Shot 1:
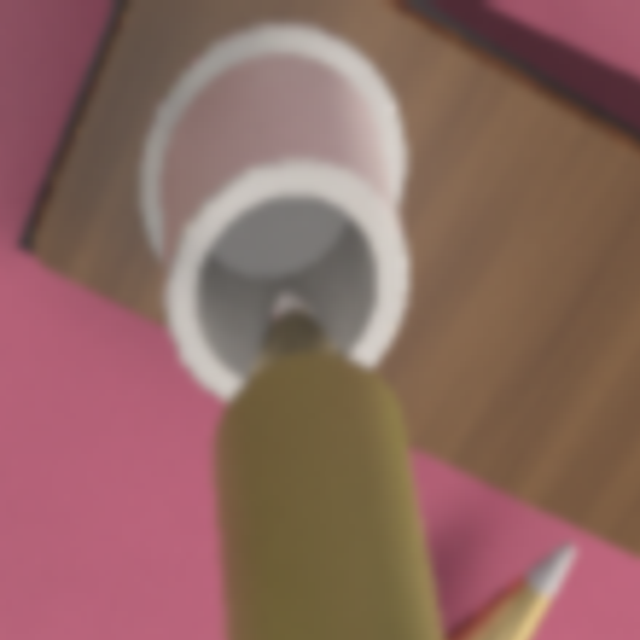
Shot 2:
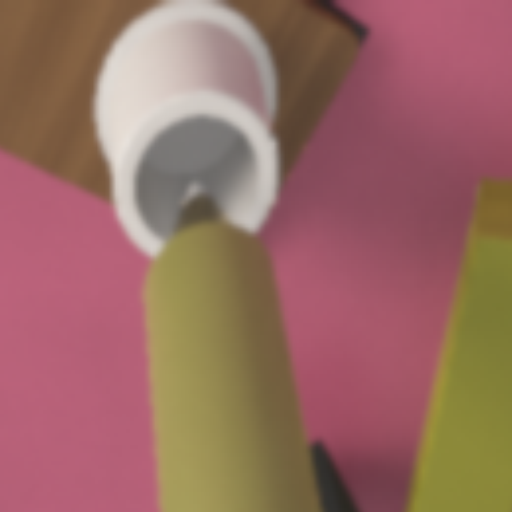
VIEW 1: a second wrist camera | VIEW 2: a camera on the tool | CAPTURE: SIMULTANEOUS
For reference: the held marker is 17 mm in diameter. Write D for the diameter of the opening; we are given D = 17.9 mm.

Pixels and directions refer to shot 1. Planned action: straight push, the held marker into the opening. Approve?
Yes. It's lined up and straight, so slide it straight in.
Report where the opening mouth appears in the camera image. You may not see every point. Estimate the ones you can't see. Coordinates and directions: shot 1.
(286, 295)
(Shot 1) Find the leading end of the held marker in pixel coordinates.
(288, 301)
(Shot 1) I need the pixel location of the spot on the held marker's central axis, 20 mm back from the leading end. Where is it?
(302, 412)
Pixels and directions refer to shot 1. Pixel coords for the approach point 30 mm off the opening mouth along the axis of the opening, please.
(308, 465)
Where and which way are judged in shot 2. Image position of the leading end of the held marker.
(196, 189)
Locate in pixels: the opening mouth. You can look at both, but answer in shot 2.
(196, 184)
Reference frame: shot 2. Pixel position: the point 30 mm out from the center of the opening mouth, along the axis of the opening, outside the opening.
(211, 299)
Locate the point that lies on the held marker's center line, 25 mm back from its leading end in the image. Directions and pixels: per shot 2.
(208, 284)
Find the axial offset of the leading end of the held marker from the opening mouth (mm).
1.4 mm
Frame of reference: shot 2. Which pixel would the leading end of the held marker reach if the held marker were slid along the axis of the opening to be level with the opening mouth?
(195, 184)
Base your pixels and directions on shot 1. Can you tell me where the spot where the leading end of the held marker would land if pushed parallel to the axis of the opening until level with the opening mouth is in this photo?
(287, 294)
